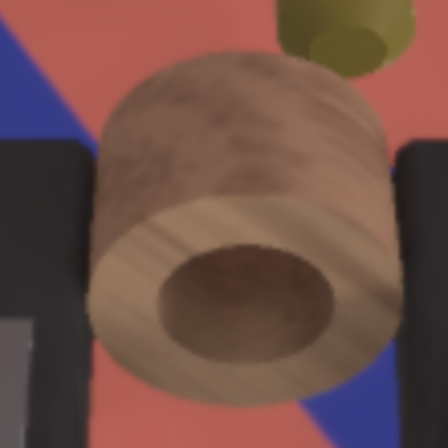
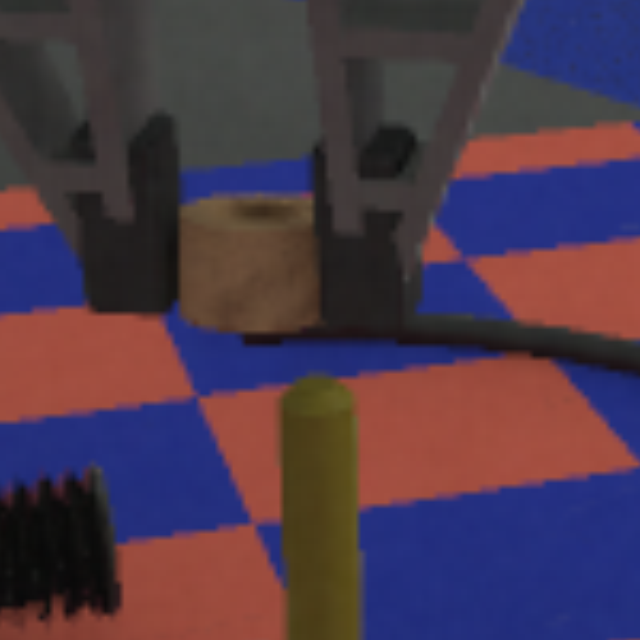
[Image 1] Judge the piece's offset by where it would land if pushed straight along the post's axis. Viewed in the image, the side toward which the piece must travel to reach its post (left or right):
Right
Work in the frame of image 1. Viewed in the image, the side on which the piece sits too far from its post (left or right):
Left
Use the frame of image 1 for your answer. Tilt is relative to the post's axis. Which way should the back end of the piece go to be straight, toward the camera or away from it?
Away from the camera, by 7°.
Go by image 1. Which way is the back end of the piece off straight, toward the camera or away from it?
Toward the camera, by 7°.
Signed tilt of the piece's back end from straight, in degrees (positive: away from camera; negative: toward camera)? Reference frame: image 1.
-7°
